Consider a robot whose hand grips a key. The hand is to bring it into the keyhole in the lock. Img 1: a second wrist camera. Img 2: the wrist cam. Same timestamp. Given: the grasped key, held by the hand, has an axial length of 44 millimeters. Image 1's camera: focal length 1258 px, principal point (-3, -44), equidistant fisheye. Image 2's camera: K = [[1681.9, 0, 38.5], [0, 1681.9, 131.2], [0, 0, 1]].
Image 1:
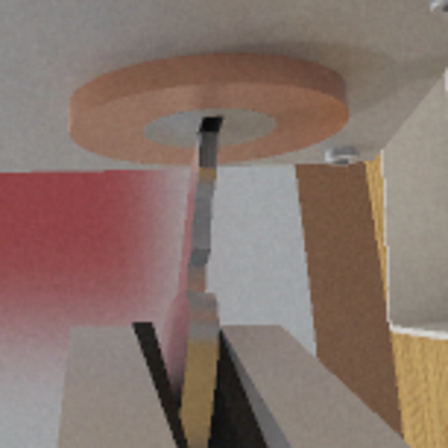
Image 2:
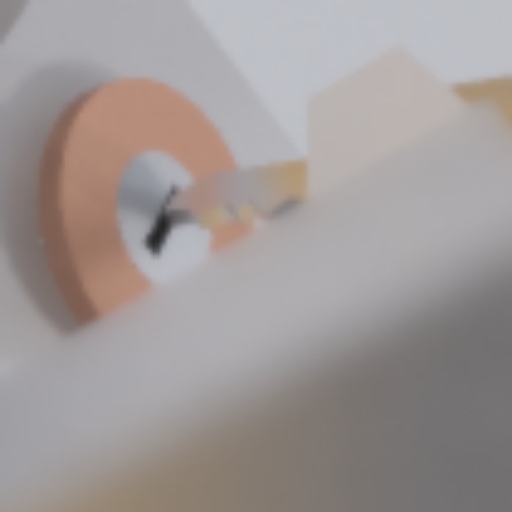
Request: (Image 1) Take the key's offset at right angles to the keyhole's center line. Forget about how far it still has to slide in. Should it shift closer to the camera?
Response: Yes

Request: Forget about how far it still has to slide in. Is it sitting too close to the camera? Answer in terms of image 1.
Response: No

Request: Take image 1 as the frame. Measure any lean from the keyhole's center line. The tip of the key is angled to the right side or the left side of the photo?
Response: It is angled to the right side.

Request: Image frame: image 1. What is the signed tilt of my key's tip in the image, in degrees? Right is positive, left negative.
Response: 8°

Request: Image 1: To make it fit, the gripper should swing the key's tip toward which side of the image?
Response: Left
